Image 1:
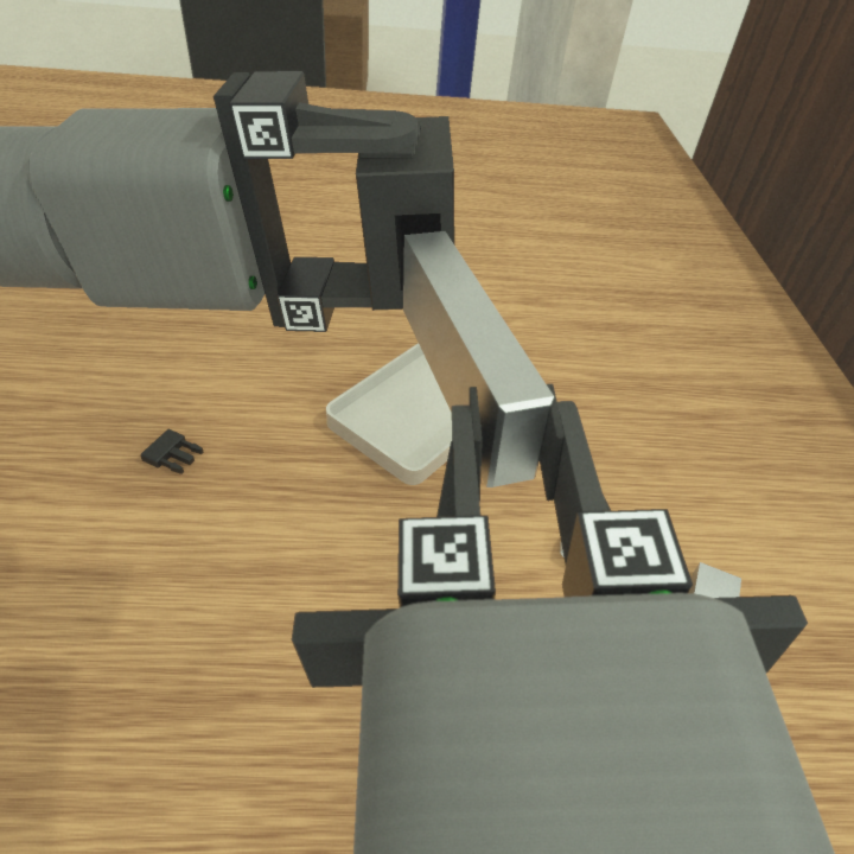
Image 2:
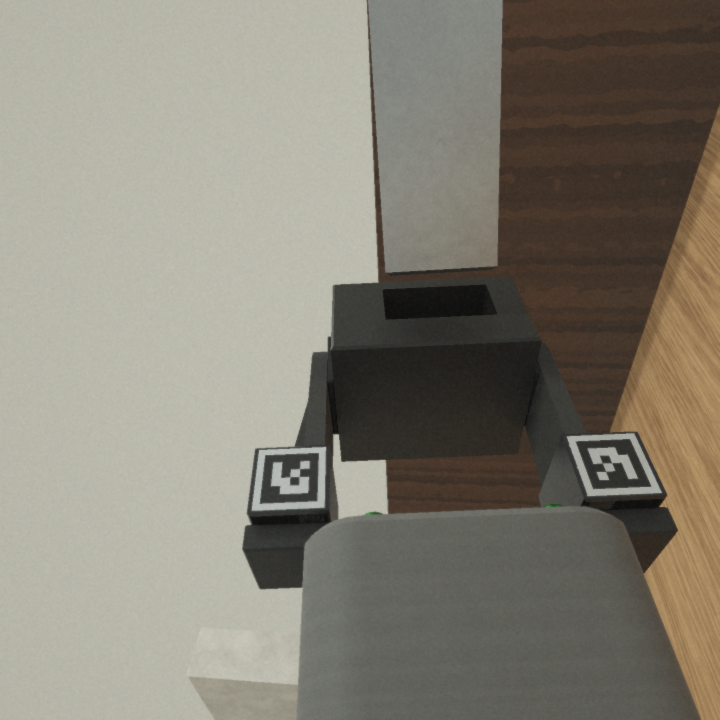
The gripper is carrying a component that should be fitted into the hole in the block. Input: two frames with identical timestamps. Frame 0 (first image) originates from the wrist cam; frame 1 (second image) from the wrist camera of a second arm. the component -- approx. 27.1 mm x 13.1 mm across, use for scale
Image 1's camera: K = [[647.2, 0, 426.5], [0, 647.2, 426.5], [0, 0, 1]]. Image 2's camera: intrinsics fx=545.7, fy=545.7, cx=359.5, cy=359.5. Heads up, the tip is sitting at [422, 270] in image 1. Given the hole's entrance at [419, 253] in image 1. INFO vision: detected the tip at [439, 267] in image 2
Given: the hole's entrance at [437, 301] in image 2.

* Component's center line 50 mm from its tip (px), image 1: [472, 361]
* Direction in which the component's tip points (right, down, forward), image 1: [-0.28, -0.66, 0.69]
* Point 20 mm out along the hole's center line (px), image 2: [441, 232]
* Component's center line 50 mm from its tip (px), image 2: [434, 43]
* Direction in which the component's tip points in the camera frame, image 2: [0.08, 0.91, 0.40]
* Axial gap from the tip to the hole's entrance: 9.8 mm
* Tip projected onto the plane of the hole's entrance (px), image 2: [437, 299]
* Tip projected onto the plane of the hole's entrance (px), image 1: [422, 254]
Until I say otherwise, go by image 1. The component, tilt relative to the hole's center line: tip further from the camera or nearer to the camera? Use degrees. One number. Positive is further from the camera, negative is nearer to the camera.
3
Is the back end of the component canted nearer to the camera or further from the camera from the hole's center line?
Nearer
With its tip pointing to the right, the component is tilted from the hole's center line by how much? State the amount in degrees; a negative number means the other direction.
-15
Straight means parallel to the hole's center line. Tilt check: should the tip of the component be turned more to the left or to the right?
right
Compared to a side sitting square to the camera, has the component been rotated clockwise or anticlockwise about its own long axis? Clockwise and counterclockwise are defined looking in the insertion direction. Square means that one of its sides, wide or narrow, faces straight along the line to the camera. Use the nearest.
Clockwise
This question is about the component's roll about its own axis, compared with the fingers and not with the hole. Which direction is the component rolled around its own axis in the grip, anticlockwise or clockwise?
Clockwise
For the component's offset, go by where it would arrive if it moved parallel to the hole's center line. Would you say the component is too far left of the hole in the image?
No
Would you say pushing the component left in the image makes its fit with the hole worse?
No
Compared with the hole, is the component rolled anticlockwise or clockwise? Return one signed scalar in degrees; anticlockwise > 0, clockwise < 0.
-5
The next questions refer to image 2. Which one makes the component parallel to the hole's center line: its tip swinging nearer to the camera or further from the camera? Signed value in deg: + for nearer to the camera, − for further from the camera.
-15
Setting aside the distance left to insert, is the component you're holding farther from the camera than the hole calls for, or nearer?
Farther
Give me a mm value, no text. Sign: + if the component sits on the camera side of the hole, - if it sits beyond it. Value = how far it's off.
-0.8
